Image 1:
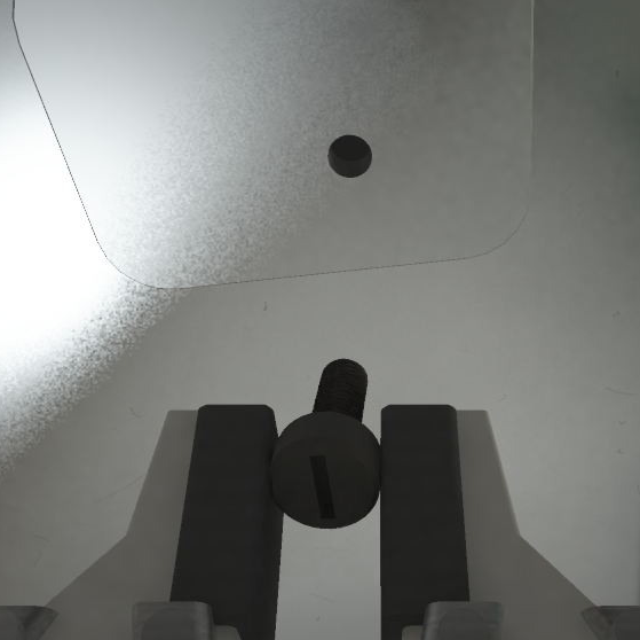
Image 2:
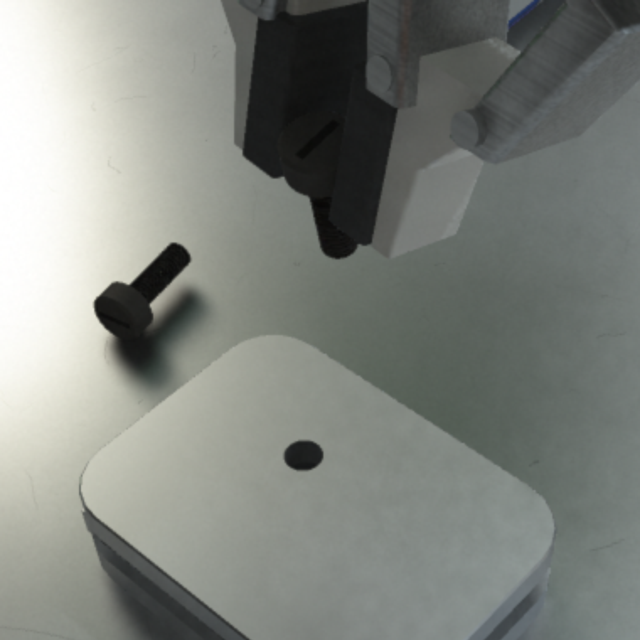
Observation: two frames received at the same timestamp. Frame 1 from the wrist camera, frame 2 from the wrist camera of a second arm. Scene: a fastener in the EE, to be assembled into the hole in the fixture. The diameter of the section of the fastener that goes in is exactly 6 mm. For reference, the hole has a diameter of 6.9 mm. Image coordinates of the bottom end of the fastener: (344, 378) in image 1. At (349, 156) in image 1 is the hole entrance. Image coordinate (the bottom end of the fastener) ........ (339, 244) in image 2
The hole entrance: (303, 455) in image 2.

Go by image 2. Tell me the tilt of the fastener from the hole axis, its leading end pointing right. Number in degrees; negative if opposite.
6
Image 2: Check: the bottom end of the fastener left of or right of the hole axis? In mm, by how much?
right, 7.9 mm
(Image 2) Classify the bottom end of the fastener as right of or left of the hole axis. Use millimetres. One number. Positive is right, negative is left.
7.9
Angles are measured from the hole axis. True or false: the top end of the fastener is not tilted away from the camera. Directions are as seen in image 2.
True
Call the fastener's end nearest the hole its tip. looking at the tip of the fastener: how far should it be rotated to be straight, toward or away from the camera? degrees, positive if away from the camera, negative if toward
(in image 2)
-10°
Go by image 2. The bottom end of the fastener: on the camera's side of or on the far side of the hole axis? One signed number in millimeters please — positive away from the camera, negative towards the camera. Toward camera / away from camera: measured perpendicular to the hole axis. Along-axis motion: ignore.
6.2
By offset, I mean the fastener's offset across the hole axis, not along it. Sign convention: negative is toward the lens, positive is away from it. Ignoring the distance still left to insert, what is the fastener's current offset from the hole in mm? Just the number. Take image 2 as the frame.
6.2
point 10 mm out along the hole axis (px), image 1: (348, 185)
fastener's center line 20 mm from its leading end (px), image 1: (326, 470)
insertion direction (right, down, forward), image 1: [0.00, -0.67, 0.74]
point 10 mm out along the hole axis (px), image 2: (300, 417)
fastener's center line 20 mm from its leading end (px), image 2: (320, 154)
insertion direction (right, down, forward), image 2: [0.02, 0.63, 0.78]
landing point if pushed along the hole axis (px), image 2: (347, 425)
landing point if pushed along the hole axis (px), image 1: (351, 216)
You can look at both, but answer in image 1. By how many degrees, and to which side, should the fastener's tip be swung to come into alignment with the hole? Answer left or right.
4 degrees, left
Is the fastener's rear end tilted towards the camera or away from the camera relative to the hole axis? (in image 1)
towards
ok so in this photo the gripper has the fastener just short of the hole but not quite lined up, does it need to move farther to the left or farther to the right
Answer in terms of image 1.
farther to the left
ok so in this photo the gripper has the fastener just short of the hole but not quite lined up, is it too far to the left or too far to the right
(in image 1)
too far to the right
